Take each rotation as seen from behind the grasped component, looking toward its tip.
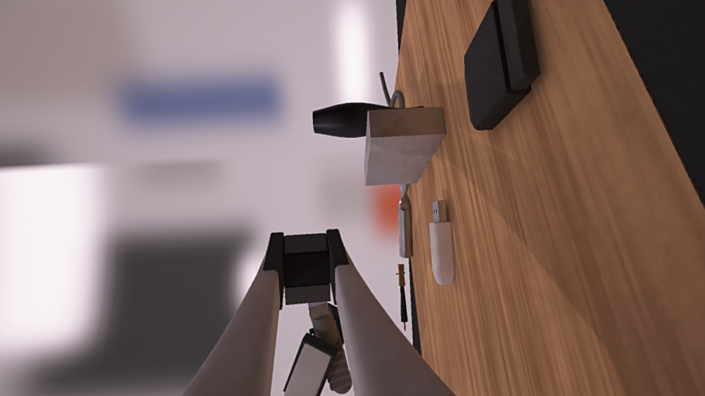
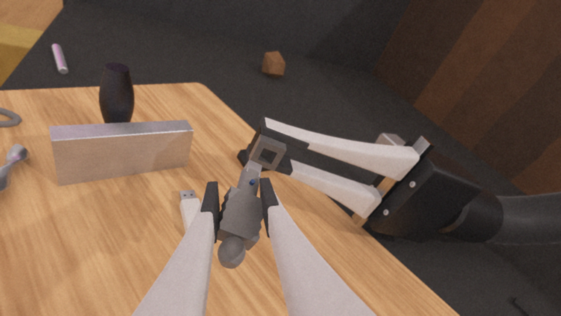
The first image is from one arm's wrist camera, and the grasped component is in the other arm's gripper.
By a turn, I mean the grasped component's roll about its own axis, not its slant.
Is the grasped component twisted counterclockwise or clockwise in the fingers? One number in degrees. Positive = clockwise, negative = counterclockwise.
25
